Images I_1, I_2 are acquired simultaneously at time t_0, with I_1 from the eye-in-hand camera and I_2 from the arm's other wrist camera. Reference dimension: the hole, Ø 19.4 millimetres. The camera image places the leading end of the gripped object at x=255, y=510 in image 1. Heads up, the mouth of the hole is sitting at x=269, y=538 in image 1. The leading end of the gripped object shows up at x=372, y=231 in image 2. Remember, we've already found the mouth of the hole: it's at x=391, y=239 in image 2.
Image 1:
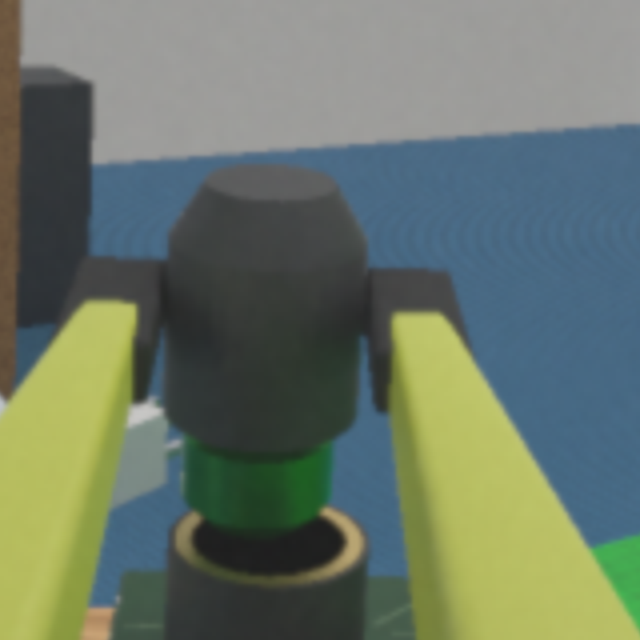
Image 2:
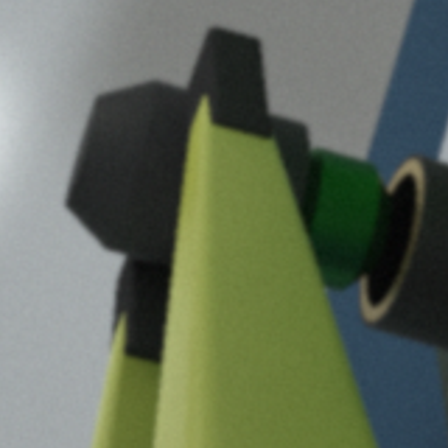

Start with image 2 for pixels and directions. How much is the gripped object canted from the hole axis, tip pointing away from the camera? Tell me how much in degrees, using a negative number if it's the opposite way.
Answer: 3
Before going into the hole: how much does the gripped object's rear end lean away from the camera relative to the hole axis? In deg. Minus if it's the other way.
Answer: -3
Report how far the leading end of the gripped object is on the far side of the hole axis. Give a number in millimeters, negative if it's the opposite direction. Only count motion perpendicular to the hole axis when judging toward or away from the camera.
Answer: 4
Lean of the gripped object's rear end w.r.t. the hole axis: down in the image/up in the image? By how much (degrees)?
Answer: 1° down
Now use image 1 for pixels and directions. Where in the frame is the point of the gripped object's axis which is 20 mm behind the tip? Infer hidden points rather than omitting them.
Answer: x=262, y=361
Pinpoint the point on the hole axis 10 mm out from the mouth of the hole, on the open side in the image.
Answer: x=272, y=461
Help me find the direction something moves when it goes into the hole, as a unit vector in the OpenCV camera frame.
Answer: [-0.05, 0.99, 0.15]
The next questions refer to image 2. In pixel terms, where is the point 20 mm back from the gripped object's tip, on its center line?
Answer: x=239, y=194
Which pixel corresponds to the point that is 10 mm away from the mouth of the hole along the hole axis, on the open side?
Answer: x=324, y=218
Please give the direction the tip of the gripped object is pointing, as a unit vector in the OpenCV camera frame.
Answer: [0.94, 0.29, 0.16]
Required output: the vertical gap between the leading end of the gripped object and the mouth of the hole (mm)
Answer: 2
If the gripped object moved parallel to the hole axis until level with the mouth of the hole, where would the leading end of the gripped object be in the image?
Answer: x=384, y=235
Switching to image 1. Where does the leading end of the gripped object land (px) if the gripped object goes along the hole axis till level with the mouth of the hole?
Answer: x=254, y=524
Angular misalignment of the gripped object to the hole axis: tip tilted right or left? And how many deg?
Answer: 0°
